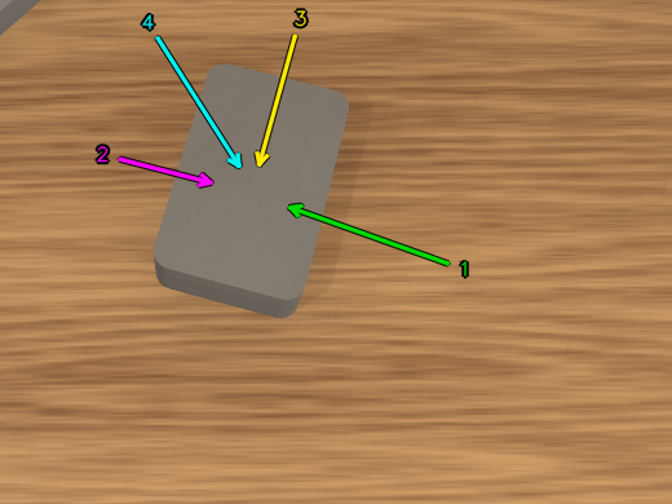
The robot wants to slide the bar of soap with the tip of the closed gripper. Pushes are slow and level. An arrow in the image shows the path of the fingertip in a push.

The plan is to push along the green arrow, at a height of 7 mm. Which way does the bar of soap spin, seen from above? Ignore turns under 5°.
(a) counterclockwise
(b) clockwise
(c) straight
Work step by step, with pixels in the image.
The push goes from (447, 263) to (290, 207).
In the image, it goes mostly left.
The center of mass is at (251, 189).
The push's line passes through the center of mass.
Pushing left, through the center of mass, slides it with almost no turn.
Answer: c
